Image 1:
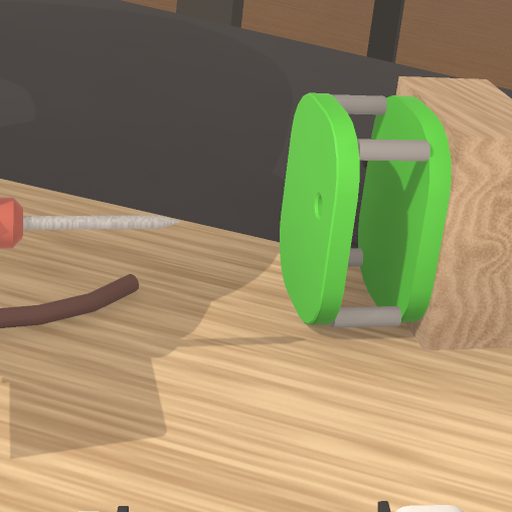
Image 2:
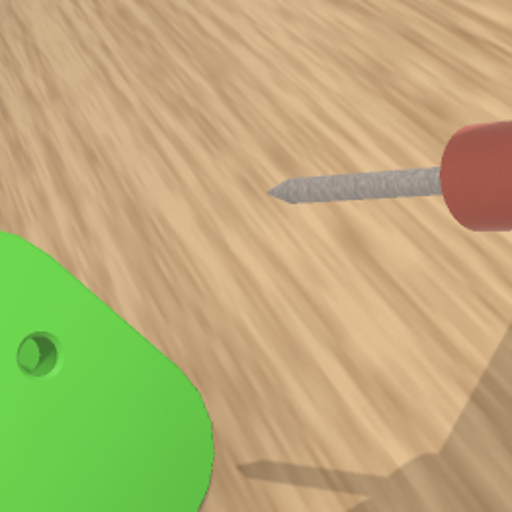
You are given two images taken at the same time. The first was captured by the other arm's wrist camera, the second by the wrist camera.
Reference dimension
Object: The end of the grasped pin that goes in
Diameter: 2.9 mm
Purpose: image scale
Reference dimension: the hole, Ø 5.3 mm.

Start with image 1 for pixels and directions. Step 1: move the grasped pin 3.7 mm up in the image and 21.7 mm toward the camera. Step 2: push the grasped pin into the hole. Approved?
Not yet. That move goes the wrong way. Move the grasped pin 3.7 mm up in the image and 21.7 mm away from the camera. Then guide it straight in.
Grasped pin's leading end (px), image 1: (179, 221)
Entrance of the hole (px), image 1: (318, 205)
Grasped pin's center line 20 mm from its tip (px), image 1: (85, 222)
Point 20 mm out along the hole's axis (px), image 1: (238, 205)
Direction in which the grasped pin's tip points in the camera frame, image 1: [0.97, 0.02, 0.25]
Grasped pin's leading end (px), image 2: (268, 192)
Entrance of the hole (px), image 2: (40, 356)
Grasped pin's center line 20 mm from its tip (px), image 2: (381, 184)
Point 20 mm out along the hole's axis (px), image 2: (121, 361)
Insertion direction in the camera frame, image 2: [-0.76, -0.02, 0.65]
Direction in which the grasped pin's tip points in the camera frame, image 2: [-0.76, -0.03, 0.65]
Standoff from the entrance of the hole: 37.9 mm
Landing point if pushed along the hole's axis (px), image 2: (100, 205)
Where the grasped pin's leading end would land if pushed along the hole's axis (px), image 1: (346, 221)
